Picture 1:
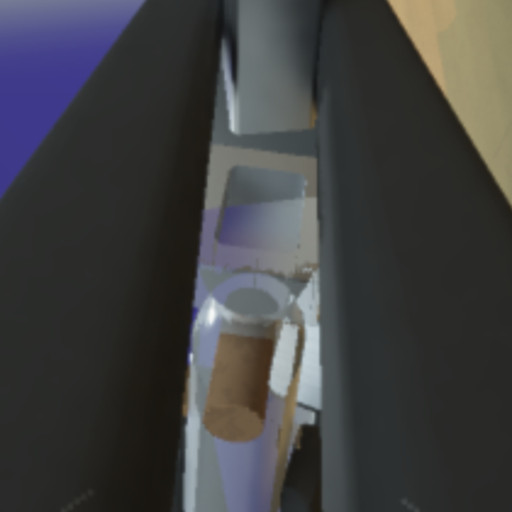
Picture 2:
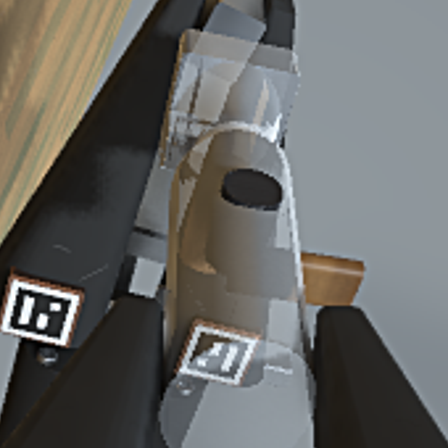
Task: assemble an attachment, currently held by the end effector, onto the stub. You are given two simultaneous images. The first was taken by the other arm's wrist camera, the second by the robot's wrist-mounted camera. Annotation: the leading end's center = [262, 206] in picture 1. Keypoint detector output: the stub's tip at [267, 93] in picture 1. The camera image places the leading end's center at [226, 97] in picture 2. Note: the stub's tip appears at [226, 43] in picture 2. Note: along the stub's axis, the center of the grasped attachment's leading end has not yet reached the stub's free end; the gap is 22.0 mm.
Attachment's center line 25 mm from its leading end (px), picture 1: [250, 318]
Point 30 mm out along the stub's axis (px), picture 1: [262, 240]
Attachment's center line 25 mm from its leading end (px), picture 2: [229, 180]
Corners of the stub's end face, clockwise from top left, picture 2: [218, 0], [267, 25], [234, 84], [186, 61]
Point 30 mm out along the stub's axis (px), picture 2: [225, 117]
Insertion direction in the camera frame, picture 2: [-0.02, -0.61, 0.79]
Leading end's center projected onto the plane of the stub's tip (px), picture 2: [227, 45]
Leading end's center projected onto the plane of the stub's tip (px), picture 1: [265, 94]
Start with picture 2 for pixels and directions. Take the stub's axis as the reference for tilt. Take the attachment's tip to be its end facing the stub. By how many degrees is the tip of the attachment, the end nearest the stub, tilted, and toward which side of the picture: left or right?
1.7° to the left
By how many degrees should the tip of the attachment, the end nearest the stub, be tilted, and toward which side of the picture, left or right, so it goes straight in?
1.7° to the right
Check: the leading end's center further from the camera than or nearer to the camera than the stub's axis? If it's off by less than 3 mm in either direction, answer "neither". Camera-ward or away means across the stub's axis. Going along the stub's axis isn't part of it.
neither
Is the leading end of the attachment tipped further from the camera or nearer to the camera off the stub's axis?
Nearer
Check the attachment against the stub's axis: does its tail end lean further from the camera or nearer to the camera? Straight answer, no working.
Further
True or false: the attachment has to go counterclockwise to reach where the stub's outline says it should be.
False.
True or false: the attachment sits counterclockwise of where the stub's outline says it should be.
True.
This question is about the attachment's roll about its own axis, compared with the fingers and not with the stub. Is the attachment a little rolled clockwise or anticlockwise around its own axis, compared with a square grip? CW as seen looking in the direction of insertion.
Clockwise
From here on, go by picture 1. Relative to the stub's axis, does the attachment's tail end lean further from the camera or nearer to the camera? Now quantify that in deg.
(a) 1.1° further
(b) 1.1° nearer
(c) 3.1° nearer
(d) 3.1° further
c
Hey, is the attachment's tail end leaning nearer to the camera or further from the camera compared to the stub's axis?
Nearer
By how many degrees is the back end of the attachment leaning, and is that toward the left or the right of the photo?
2.8°, toward the left.
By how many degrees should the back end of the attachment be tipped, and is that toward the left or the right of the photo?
2.8°, toward the right.
